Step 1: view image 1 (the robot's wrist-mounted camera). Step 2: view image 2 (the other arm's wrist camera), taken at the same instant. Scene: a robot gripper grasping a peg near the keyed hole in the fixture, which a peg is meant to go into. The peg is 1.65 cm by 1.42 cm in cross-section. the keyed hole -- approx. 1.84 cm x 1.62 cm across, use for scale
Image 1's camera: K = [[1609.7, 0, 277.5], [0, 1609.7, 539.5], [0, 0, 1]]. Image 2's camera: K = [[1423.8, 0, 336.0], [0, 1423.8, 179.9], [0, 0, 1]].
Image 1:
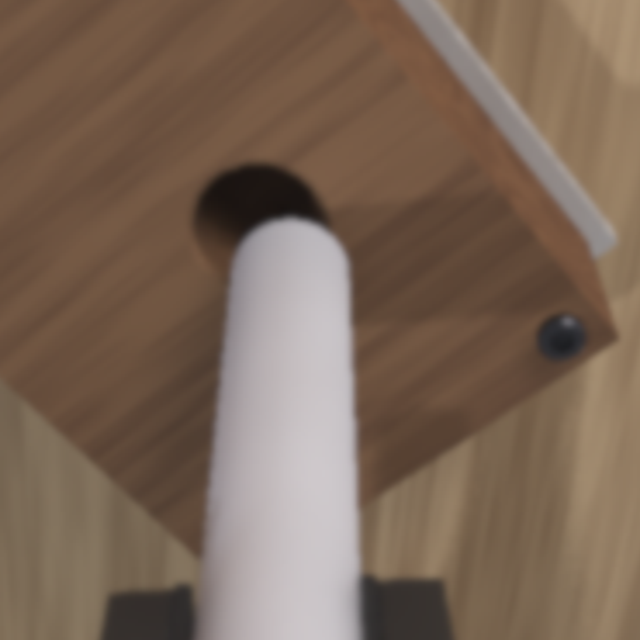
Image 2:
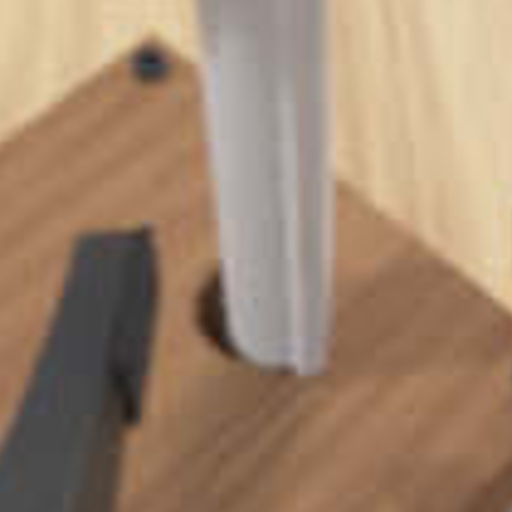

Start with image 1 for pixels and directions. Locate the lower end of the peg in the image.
[290, 274]

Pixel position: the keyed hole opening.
[257, 228]

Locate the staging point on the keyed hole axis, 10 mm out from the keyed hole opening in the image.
[256, 267]

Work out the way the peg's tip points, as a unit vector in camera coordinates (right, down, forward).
[0.02, -0.56, 0.83]

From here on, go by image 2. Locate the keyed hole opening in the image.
[250, 307]

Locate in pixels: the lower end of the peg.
[281, 323]

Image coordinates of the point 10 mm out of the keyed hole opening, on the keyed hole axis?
[248, 270]

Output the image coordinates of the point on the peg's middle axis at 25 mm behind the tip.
[274, 214]

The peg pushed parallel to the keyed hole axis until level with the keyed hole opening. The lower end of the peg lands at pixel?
[281, 333]

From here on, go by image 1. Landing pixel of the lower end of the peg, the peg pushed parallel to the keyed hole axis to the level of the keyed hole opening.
[290, 263]

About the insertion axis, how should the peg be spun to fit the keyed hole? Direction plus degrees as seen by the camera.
CCW 16°

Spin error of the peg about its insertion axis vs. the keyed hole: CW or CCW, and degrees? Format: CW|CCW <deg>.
CW 16

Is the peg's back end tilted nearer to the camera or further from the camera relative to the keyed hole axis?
Nearer

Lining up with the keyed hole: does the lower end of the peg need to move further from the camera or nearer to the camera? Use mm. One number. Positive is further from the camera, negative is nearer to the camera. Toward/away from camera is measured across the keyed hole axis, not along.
-4.7

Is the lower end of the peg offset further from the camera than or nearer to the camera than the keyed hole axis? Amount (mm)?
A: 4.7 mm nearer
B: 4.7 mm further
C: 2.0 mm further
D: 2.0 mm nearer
B

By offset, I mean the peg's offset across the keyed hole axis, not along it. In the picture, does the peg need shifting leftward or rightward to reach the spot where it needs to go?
It needs shifting leftward.

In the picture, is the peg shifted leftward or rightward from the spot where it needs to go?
It's shifted rightward.
